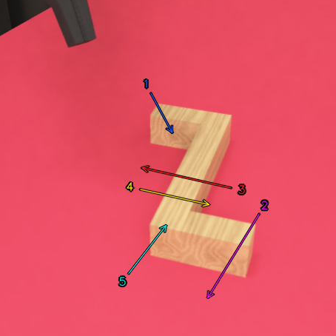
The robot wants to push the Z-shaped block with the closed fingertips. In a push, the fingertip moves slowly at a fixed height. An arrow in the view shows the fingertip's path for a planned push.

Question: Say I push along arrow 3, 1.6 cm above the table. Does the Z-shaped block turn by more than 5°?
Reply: Yes.
